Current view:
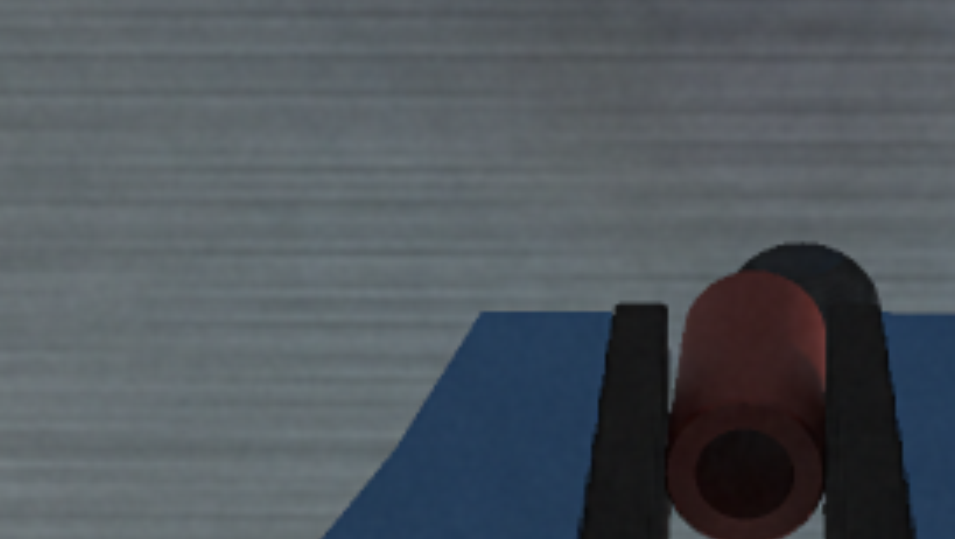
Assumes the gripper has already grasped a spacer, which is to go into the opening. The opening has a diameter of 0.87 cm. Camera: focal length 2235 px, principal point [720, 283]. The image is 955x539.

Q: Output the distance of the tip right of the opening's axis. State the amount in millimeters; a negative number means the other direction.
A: -2
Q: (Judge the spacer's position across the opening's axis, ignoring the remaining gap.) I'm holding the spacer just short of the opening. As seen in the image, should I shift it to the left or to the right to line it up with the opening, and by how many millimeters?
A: To the right, 2 mm
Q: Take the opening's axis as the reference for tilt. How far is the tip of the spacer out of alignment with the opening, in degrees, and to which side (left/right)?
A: 2 degrees, right
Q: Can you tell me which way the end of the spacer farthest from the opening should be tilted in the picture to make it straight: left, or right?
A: Right
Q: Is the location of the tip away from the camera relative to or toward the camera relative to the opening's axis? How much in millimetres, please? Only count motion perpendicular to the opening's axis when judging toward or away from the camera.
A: toward, 5 mm
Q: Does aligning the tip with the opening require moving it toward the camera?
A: no
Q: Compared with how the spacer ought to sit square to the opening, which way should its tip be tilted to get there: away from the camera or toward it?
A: Toward it
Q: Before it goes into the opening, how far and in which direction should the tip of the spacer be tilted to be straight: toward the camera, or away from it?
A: 2° toward the camera
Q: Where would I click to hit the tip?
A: [754, 338]
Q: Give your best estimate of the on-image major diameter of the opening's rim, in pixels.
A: 162 px
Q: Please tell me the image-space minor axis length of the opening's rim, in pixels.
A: 149 px
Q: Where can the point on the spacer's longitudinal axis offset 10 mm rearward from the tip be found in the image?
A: [748, 423]
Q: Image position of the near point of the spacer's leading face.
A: [751, 271]
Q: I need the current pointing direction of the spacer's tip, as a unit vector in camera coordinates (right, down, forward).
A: [0.04, -0.34, 0.94]
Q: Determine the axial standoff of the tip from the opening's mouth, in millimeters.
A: 14 mm
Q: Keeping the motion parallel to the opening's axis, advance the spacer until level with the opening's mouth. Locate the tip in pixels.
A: [753, 230]
